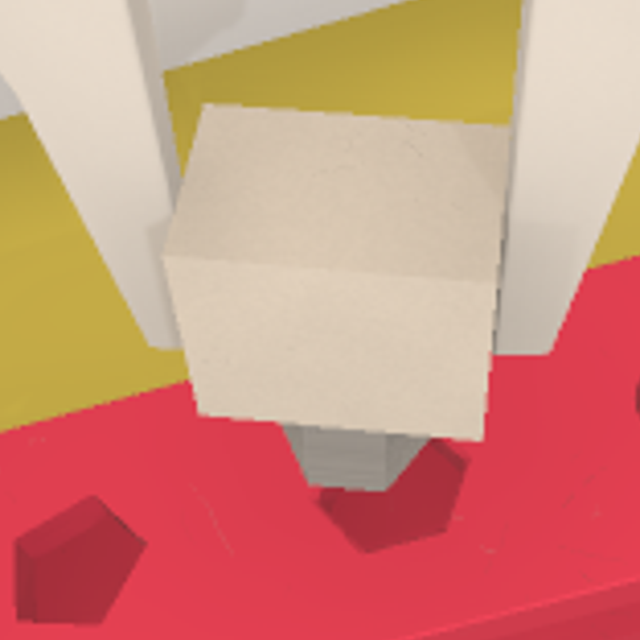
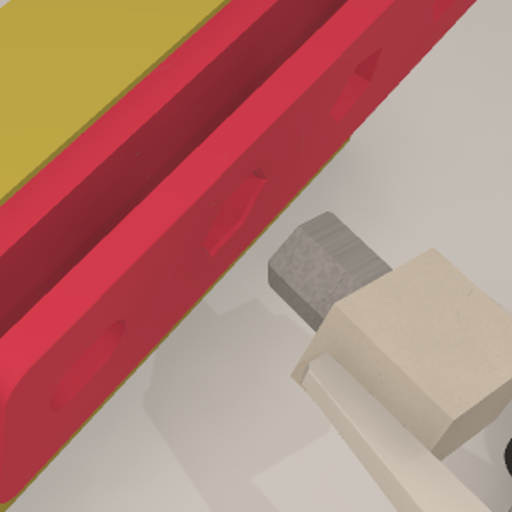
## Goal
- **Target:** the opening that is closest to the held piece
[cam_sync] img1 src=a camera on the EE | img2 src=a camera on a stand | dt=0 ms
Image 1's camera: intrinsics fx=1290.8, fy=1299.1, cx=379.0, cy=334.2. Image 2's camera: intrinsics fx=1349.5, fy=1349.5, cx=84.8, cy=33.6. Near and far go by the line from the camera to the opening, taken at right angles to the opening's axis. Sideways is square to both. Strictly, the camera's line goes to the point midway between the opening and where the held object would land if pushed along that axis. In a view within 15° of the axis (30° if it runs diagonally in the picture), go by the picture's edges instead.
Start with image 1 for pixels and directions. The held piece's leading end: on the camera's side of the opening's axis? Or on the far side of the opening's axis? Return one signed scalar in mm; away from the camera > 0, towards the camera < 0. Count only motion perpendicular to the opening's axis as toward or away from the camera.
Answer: -0.1
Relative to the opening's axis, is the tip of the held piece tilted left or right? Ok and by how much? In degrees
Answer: 11° left
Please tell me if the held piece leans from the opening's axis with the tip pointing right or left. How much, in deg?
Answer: 11° left
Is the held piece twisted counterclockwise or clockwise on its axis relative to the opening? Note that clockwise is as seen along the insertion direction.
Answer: clockwise
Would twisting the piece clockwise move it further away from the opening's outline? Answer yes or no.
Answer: Yes
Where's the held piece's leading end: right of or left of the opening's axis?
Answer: left
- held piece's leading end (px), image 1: [355, 434]
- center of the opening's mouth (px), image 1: [389, 478]
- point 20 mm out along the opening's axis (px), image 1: [357, 401]
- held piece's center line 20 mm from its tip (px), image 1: [350, 338]
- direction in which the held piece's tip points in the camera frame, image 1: [0.01, 0.59, 0.81]
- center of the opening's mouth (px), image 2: [234, 212]
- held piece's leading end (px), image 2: [297, 246]
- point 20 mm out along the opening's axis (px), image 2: [319, 272]
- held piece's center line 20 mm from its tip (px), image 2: [374, 320]
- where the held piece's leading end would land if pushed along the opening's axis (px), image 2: [239, 206]
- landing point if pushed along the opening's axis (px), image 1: [377, 484]
